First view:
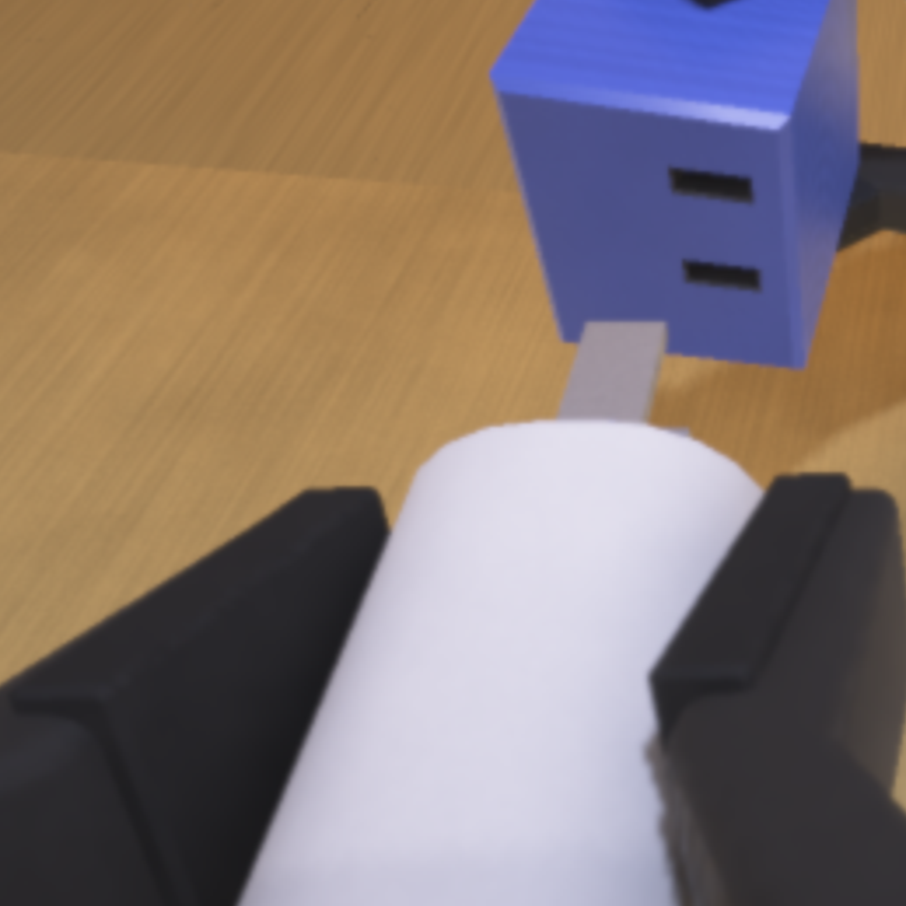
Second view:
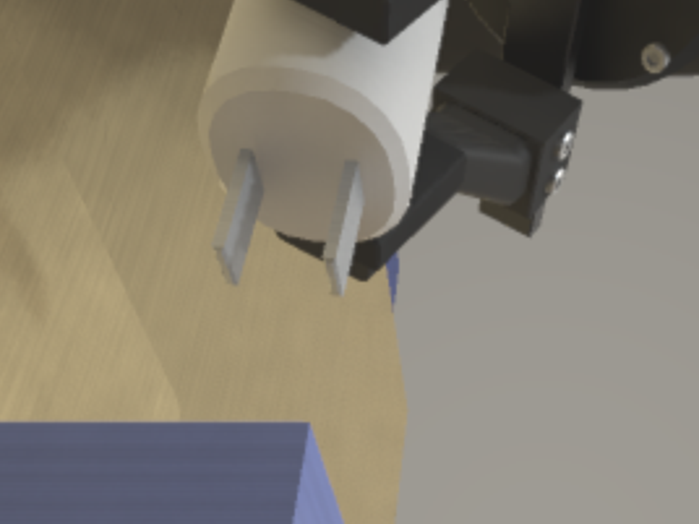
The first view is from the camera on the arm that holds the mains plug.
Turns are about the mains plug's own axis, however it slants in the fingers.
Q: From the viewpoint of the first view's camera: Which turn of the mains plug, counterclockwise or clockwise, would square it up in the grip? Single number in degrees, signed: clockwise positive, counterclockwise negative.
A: -6.9
